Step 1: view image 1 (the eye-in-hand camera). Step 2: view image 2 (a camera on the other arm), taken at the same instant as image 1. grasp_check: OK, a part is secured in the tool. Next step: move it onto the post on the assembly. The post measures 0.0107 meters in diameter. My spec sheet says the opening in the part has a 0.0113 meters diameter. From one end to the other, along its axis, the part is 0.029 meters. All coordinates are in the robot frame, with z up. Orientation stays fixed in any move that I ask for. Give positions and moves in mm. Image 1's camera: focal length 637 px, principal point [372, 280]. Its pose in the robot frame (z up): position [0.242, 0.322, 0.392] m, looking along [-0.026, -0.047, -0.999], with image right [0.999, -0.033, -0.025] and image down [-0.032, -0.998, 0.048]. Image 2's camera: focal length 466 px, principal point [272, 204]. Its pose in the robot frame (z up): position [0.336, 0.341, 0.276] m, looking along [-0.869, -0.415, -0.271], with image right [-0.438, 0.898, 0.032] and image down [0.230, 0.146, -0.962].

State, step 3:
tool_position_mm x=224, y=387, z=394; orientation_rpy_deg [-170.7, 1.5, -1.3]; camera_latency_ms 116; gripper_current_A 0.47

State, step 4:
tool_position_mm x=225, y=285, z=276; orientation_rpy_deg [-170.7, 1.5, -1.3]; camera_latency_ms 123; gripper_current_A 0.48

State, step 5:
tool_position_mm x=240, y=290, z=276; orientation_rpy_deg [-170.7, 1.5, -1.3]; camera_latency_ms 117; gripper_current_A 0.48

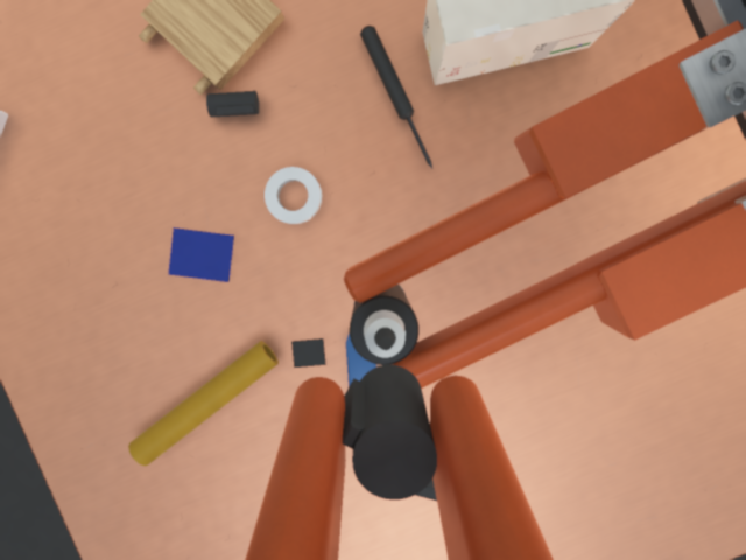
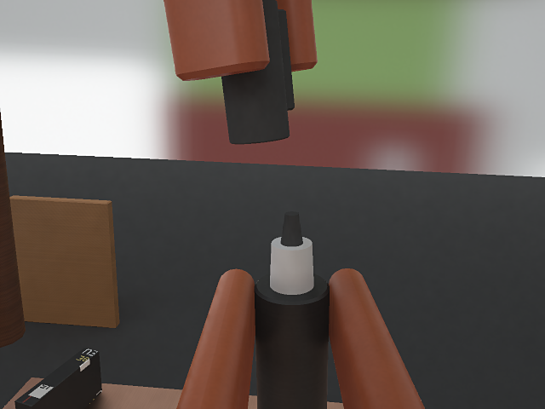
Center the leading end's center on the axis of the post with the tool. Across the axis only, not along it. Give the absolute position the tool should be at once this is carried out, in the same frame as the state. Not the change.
x=240, y=298, z=276
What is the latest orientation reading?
[-170.7, 1.5, -1.3]
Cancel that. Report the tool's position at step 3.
x=224, y=387, z=394
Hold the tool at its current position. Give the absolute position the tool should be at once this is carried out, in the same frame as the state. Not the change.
x=240, y=290, z=276
